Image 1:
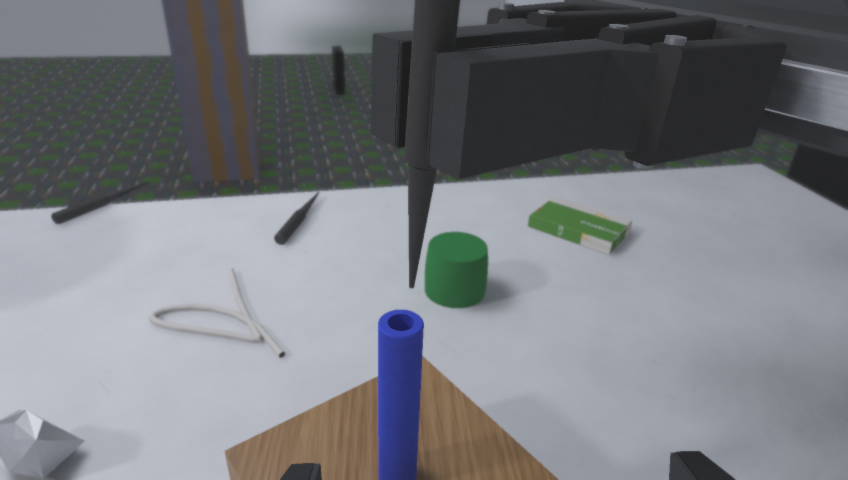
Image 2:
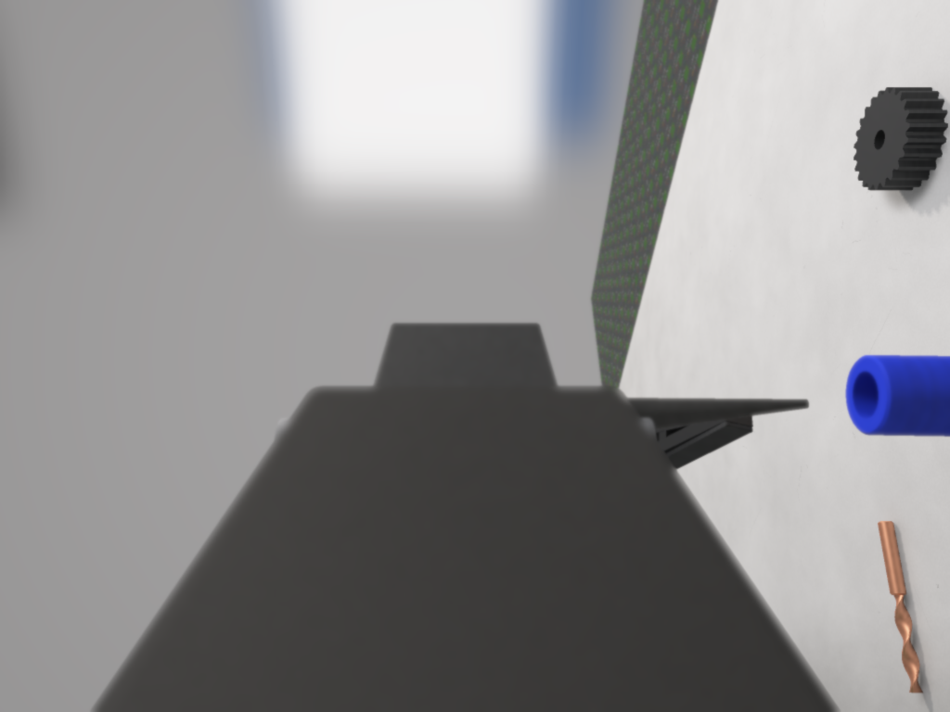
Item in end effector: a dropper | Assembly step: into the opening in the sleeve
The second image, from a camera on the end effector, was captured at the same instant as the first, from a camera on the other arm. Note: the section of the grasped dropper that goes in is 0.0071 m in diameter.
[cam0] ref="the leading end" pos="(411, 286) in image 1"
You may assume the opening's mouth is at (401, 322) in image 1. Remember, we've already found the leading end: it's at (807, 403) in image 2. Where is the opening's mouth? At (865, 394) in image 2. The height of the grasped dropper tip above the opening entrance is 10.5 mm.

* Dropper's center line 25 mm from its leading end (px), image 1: (418, 209)
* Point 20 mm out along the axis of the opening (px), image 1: (402, 261)
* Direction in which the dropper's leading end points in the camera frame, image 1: [-0.08, 0.81, 0.59]
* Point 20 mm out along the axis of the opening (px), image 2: (737, 393)
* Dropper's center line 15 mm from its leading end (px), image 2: (707, 410)
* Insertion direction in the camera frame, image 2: [1.00, 0.01, -0.03]
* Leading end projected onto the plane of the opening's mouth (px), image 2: (876, 404)
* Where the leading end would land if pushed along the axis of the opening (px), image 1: (410, 317)
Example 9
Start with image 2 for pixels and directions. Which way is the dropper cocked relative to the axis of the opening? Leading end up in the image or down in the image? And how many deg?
5 degrees up
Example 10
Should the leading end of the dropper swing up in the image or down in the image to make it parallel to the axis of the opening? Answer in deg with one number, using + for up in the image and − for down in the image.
-5
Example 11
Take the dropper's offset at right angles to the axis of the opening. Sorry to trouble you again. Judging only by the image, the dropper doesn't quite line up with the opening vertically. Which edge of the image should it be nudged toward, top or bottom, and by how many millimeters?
Top, 1.5 mm
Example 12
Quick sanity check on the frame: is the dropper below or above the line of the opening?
Below
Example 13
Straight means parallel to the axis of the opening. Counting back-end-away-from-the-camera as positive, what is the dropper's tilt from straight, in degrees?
4 degrees
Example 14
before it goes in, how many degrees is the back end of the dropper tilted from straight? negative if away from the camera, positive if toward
-4°
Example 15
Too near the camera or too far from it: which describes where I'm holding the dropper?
Too near the camera.
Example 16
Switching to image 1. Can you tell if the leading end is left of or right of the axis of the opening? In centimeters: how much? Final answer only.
0.26 cm right
